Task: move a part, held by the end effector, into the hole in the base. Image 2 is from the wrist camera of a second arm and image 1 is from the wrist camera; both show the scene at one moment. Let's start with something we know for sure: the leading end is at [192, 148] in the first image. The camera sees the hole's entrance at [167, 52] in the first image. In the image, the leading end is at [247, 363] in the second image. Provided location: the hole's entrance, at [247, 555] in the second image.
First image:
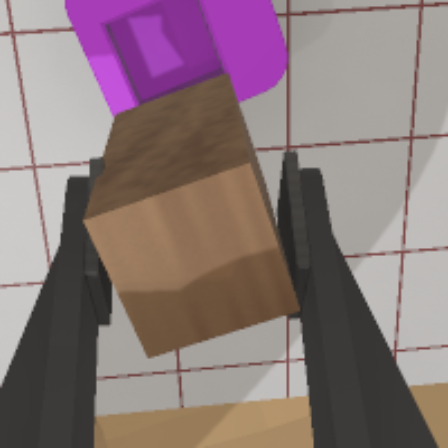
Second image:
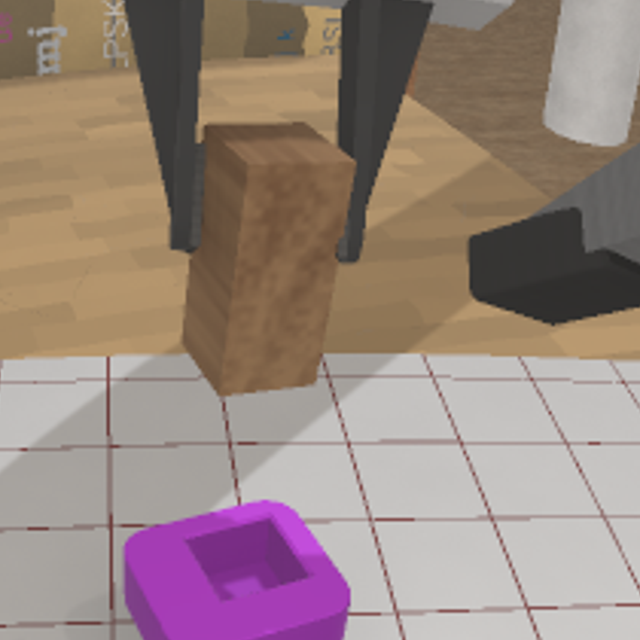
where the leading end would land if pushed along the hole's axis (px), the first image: [177, 93]
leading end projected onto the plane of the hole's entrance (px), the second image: [236, 528]
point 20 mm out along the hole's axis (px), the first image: [171, 66]
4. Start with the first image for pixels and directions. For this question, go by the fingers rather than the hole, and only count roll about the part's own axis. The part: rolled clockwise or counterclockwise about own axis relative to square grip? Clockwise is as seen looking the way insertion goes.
counterclockwise
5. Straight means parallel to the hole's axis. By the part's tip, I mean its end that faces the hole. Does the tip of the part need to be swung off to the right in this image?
No.
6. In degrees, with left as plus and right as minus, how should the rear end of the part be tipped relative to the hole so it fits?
-3.9°
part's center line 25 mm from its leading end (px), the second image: [260, 272]
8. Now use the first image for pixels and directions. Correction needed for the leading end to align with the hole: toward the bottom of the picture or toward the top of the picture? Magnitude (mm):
up, 11.0 mm
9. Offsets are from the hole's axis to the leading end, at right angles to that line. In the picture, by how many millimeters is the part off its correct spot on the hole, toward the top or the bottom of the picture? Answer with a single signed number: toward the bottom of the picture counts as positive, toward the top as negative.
+11.0 mm
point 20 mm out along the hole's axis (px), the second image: [251, 498]
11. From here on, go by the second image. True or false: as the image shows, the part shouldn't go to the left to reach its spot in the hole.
True
